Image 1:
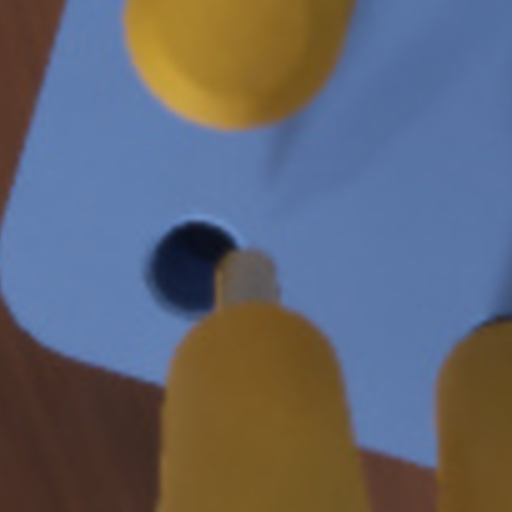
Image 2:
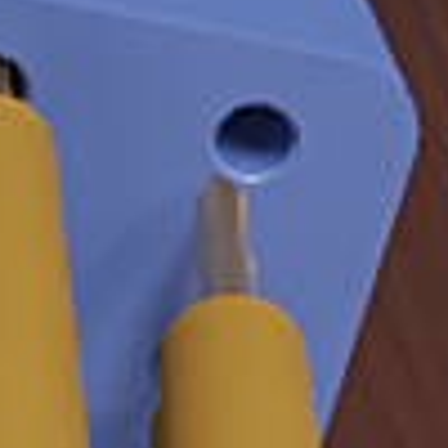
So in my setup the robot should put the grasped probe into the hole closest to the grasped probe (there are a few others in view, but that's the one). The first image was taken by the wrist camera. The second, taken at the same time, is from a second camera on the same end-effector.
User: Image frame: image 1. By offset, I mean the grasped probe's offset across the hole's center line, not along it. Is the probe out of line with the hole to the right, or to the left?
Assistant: right
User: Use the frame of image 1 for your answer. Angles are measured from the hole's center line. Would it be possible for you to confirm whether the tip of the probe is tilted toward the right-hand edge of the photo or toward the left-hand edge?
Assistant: It is tilted toward the left-hand edge.
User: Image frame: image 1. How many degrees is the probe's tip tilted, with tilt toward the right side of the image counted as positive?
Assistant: -4°
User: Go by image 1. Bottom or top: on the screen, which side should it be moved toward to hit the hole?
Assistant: bottom
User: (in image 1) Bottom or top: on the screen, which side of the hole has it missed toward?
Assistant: top
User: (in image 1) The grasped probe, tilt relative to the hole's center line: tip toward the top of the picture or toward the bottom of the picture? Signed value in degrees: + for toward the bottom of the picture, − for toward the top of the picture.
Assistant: -4
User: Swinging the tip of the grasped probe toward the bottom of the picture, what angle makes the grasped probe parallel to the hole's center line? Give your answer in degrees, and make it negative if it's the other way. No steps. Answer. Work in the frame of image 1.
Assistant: 4
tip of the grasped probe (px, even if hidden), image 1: (245, 255)
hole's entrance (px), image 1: (197, 268)
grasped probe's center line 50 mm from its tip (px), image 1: (259, 446)
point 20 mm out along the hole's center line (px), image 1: (175, 313)
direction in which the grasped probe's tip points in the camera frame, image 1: [-0.11, -0.26, 0.96]
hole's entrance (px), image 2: (255, 142)
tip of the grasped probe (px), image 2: (217, 175)
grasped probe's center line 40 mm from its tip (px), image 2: (234, 375)
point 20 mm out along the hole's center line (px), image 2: (284, 242)
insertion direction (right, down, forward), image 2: [-0.20, -0.56, 0.80]
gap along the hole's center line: 3.1 mm
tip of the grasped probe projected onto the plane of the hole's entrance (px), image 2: (214, 161)
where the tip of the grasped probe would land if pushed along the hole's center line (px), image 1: (248, 248)
